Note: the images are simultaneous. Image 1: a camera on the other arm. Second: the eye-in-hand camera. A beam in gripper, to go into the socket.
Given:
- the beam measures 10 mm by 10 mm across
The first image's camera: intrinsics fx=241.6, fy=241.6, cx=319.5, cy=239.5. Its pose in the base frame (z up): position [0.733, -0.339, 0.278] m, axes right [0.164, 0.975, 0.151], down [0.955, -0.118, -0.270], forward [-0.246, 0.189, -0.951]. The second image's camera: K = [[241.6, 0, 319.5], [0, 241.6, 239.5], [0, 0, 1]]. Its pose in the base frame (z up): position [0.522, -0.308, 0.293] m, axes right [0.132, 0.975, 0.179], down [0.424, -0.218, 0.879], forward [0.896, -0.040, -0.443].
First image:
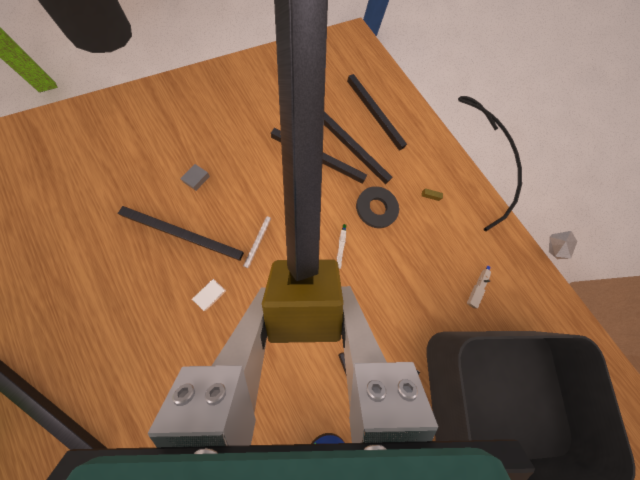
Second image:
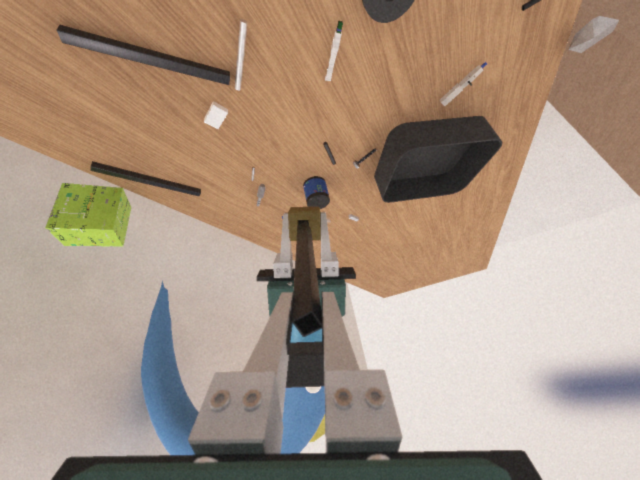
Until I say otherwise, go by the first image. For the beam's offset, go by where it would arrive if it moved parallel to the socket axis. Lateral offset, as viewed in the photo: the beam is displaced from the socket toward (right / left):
Right

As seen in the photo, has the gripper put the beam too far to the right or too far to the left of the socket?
It has put it too far to the right.

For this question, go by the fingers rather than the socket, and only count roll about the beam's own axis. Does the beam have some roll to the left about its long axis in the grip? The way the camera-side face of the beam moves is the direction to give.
no
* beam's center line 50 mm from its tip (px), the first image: (301, 140)

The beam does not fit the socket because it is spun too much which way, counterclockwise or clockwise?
counterclockwise

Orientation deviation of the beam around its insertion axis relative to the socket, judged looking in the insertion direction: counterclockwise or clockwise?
counterclockwise

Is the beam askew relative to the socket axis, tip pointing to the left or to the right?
left

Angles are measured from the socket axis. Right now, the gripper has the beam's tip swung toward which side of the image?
Left
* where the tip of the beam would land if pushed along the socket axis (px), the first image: (303, 278)
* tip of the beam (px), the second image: (304, 227)
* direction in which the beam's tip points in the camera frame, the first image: [-0.03, 0.86, 0.52]

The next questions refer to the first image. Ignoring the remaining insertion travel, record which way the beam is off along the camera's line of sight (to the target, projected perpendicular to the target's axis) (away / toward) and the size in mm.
Toward, 1.5 mm
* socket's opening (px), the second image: (303, 225)
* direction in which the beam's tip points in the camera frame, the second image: [-0.07, -0.34, 0.94]
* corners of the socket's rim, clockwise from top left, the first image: (289, 268), (313, 268), (313, 284), (287, 284)

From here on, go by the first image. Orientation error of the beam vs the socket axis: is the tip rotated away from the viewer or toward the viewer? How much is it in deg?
away, 1°
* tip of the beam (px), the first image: (302, 270)
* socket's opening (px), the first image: (300, 276)
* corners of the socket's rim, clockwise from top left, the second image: (297, 220), (308, 219), (308, 230), (297, 230)
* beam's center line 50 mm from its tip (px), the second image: (304, 247)

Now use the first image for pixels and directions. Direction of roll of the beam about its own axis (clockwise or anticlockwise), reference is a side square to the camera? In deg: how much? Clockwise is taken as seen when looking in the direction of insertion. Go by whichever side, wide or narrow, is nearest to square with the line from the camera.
anticlockwise, 25°
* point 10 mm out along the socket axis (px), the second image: (302, 228)
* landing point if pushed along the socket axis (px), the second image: (304, 226)

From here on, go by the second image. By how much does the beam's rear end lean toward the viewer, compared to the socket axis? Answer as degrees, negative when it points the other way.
-1

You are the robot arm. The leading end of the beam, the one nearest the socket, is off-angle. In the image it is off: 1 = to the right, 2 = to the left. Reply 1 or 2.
2

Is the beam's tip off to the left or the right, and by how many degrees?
The left, 2°
